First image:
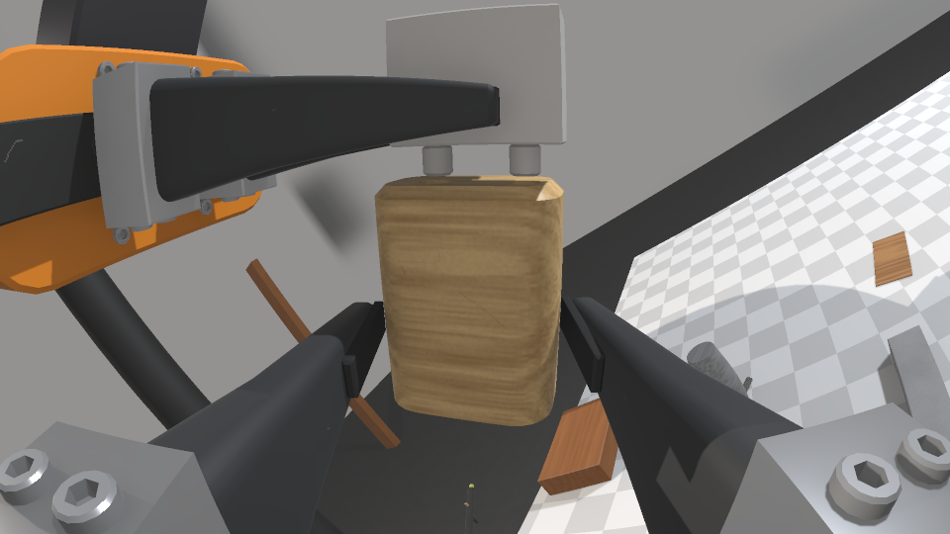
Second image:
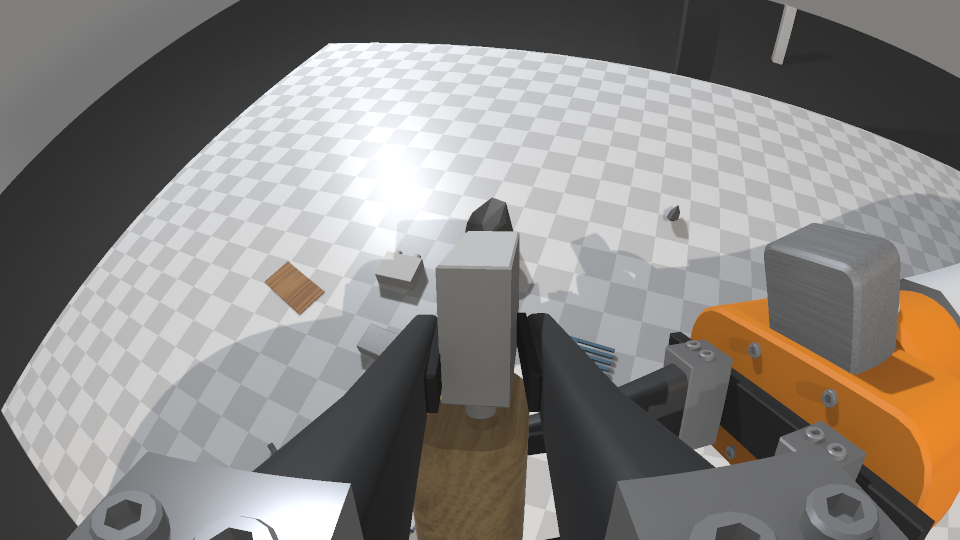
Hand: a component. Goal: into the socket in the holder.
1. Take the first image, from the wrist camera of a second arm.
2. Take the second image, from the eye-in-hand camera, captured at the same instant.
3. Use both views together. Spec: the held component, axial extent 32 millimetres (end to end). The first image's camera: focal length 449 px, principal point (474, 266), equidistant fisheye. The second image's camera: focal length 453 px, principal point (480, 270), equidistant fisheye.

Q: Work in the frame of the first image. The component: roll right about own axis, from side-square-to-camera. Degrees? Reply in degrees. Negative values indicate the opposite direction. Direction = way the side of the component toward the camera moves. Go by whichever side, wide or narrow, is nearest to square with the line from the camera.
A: -14.4
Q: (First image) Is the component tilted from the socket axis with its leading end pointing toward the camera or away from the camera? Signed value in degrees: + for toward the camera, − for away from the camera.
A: -0.2
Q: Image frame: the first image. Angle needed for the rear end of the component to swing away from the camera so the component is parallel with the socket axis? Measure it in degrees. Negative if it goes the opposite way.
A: 0.2
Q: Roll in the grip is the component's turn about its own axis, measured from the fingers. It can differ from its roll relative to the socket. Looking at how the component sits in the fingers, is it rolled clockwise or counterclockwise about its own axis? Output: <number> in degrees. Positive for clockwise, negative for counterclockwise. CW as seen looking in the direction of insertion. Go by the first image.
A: 7.0
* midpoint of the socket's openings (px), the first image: (478, 181)
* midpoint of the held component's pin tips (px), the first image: (480, 174)
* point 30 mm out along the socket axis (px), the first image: (474, 30)
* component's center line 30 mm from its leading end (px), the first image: (476, 23)
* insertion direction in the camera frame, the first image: [0.02, 0.95, 0.30]
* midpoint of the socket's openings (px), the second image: (487, 397)
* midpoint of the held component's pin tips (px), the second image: (485, 391)
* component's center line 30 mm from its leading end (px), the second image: (484, 254)
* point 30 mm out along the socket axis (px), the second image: (485, 261)
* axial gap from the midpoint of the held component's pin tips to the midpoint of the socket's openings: 1 mm
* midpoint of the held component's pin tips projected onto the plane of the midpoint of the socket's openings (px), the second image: (485, 396)
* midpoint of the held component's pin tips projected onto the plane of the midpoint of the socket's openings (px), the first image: (480, 181)
